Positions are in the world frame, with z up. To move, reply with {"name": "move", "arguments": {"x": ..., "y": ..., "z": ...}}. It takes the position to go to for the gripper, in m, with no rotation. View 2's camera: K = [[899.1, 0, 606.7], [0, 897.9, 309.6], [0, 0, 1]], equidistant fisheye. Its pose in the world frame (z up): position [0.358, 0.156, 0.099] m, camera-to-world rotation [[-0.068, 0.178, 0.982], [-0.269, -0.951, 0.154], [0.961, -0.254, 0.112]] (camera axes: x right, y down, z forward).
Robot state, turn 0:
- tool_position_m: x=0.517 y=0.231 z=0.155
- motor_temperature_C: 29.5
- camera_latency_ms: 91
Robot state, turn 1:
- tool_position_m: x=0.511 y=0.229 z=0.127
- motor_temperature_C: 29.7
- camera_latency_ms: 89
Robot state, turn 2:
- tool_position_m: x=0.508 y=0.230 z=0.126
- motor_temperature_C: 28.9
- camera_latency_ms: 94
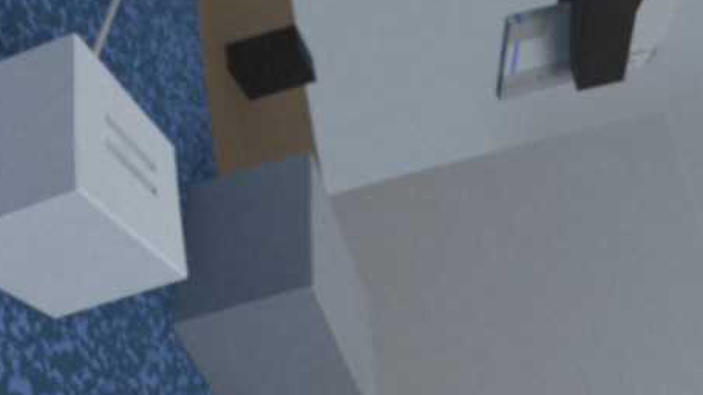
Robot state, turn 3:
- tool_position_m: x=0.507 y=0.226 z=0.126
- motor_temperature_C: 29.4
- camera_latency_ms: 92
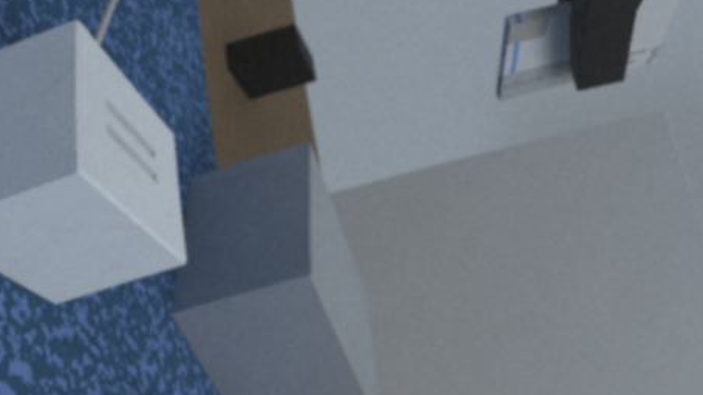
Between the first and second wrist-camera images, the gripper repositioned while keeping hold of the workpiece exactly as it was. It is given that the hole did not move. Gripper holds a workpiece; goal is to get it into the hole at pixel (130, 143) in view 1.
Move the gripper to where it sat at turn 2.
{"name": "move", "arguments": {"x": 0.508, "y": 0.230, "z": 0.126}}

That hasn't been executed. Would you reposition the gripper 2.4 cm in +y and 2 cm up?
{"name": "move", "arguments": {"x": 0.507, "y": 0.250, "z": 0.146}}
